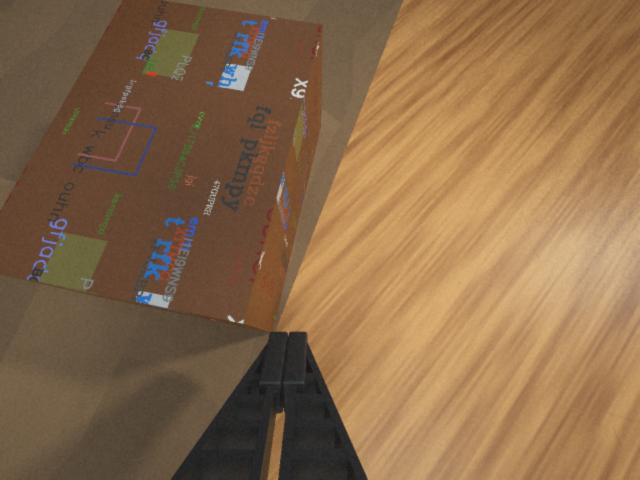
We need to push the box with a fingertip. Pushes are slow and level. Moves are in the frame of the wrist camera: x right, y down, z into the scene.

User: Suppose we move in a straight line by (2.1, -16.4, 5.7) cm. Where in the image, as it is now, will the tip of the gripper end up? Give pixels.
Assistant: (338, 7)

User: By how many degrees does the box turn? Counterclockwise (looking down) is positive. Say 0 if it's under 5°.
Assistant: 0

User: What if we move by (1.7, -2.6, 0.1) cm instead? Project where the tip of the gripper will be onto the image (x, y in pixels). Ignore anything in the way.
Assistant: (335, 272)

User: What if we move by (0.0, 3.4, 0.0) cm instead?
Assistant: (289, 440)
